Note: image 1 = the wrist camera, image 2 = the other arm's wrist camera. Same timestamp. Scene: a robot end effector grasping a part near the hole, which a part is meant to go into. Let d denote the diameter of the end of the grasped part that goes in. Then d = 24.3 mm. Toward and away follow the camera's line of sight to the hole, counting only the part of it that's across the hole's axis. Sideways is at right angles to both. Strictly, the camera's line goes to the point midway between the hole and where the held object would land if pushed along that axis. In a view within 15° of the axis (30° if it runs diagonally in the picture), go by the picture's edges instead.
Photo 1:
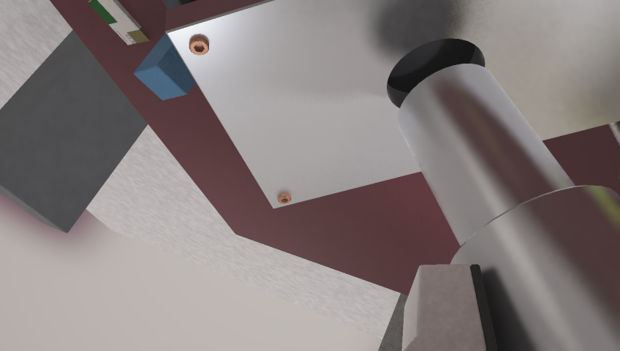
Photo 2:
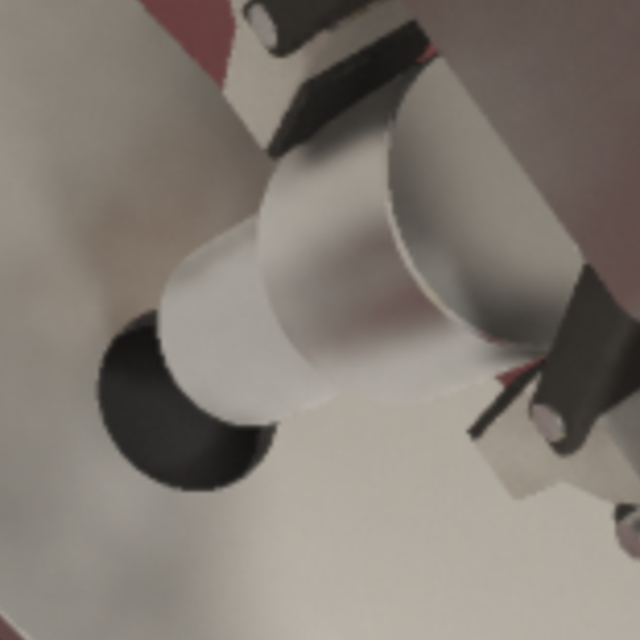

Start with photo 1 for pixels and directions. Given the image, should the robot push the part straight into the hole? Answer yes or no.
No. Swing the part's rear end 8° left, pivoting on its leading end. Shift the part 5.6 mm to the far side. Then push it straight in.
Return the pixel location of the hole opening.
[435, 78]
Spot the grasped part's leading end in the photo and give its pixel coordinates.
[446, 105]
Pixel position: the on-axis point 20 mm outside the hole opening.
[458, 136]
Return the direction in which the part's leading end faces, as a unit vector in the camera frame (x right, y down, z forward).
[-0.26, -0.75, 0.61]
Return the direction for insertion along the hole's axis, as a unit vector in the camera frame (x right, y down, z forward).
[-0.13, -0.80, 0.59]
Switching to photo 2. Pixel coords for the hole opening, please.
[189, 398]
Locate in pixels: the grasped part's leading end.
[244, 333]
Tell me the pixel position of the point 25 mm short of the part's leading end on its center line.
[332, 288]
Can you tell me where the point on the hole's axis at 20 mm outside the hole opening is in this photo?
[237, 353]
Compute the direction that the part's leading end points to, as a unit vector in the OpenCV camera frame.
[-0.48, 0.02, 0.88]
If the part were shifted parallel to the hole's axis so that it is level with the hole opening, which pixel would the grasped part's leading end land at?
[209, 366]
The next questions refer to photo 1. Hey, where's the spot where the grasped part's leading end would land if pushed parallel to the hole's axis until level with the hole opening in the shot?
[429, 64]
